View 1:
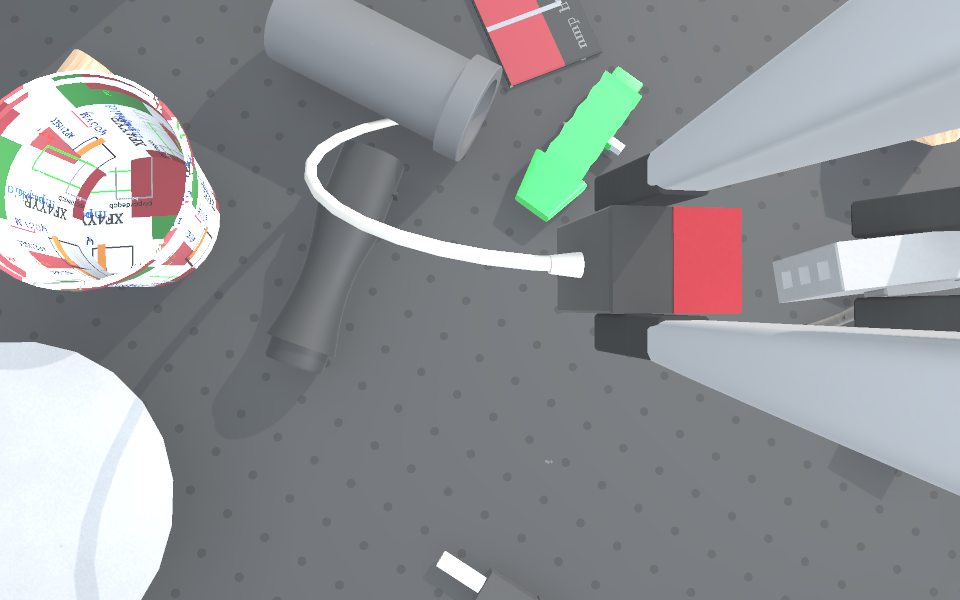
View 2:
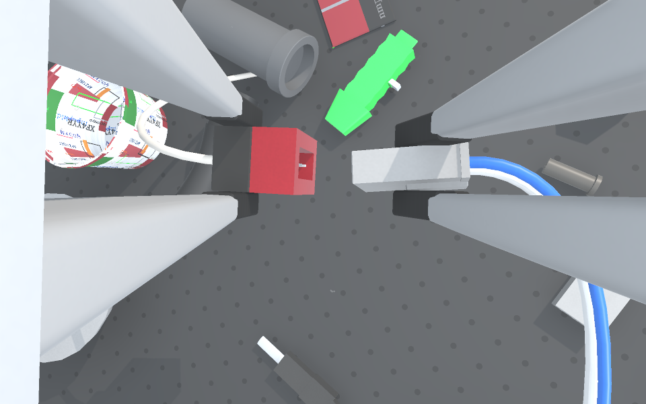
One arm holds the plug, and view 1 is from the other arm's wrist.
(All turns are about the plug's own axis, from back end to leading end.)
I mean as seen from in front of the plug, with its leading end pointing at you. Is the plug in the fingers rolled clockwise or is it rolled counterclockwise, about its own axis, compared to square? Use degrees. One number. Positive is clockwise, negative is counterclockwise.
-5

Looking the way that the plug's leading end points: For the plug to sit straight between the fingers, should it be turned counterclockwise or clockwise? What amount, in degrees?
Counterclockwise, 5°

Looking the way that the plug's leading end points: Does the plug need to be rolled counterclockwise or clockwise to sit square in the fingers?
Counterclockwise

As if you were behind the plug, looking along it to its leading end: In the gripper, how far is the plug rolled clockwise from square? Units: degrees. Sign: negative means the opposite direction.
5
